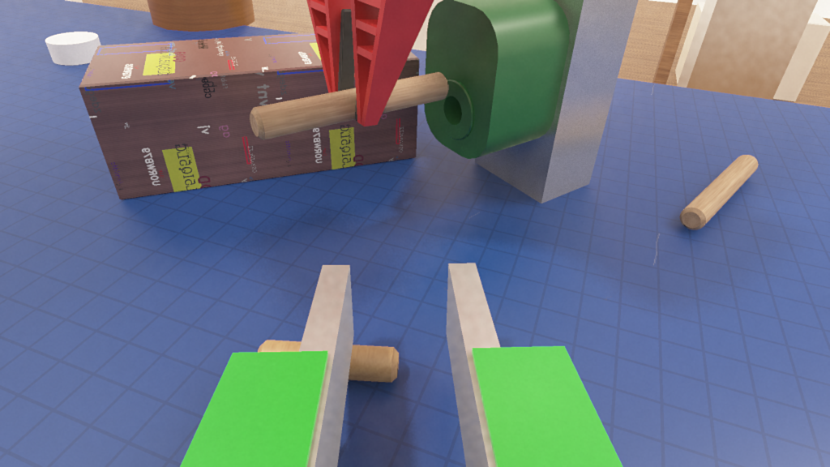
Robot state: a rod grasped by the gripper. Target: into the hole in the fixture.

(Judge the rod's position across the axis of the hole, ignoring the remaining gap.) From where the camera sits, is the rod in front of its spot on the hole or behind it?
in front
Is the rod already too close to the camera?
Yes
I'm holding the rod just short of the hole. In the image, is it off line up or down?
up
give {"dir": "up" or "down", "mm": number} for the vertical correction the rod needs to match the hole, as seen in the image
{"dir": "down", "mm": 9}
